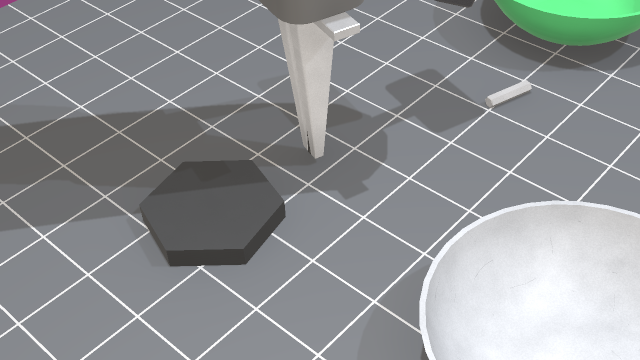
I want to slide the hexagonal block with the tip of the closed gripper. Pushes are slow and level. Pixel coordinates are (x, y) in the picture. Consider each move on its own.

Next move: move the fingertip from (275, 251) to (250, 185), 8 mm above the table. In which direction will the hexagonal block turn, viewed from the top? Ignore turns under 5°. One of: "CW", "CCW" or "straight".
CCW

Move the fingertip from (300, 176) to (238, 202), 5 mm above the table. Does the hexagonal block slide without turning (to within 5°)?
Yes.

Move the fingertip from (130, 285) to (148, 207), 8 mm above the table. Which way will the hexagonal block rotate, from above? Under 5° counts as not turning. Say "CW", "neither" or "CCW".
CW

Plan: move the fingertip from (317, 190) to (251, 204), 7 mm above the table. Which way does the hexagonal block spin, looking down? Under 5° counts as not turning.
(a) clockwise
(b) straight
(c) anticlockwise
b

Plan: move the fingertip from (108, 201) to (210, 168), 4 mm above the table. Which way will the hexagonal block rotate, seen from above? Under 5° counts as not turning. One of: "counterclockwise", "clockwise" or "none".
clockwise

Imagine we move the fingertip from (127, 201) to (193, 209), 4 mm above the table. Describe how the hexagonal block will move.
It slides along with almost no turn.
